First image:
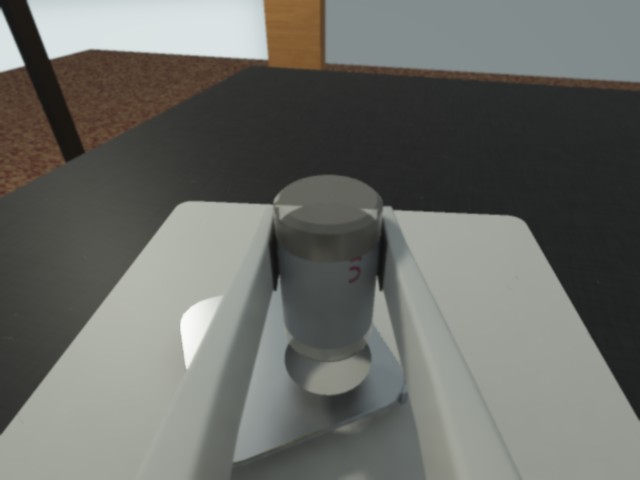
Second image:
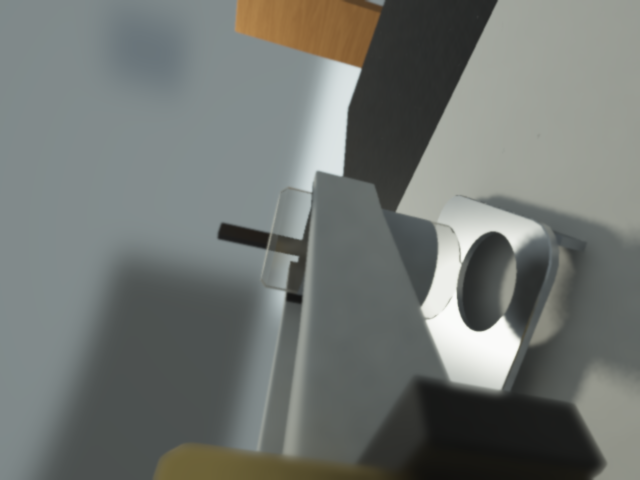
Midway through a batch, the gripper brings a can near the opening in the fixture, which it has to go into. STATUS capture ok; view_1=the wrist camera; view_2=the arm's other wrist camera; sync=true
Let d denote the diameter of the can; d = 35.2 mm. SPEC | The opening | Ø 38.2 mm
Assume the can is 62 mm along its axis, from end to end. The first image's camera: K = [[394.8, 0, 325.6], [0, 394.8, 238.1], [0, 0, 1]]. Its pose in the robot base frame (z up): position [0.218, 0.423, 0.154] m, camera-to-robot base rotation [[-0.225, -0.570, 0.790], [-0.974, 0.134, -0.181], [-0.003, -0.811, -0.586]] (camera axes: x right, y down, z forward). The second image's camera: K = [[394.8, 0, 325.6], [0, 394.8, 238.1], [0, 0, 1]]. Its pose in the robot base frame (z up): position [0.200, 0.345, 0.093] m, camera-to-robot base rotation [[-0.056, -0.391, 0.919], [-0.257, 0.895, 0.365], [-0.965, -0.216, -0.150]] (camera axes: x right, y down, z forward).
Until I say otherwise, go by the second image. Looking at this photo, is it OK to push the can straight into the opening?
Yes. It's lined up and straight, so slide it straight in.
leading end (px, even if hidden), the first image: [327, 329]
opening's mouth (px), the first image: [327, 355]
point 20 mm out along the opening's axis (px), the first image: [327, 324]
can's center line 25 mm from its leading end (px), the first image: [328, 284]
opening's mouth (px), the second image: [482, 280]
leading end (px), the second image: [438, 272]
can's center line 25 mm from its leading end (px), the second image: [373, 258]
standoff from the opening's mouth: 17.9 mm
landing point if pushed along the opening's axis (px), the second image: [483, 282]
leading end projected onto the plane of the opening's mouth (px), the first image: [327, 357]
